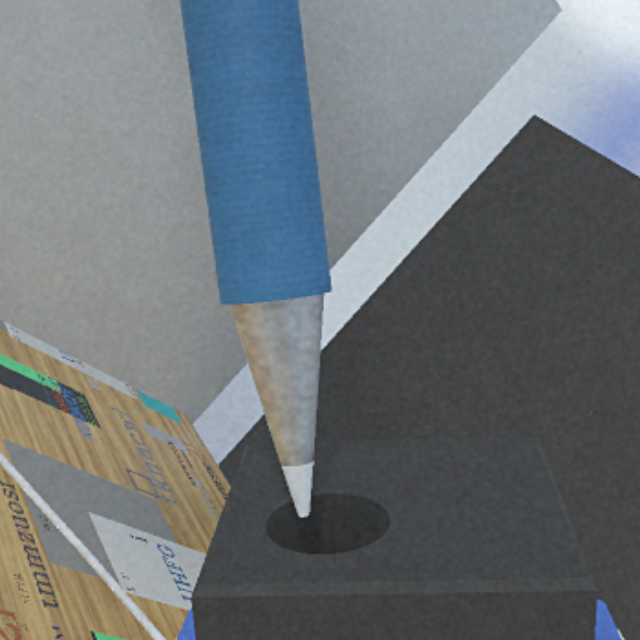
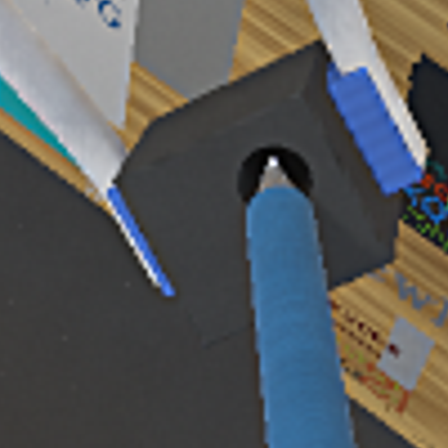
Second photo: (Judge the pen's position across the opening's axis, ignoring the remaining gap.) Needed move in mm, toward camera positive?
-3 mm
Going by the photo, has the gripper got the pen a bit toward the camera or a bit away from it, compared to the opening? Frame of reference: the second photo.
A bit toward the camera, 3 mm.
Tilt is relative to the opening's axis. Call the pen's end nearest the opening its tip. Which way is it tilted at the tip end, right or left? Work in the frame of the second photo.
left
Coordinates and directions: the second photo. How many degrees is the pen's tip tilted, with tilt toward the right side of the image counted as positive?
-11°
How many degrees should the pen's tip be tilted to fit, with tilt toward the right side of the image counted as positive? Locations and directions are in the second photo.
11°
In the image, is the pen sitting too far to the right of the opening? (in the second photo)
No
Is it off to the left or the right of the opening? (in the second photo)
left
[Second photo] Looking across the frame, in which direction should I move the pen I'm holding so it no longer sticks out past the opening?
To the right.
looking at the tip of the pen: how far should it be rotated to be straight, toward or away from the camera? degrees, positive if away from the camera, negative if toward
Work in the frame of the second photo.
+4°
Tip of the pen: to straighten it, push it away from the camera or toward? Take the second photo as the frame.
Away
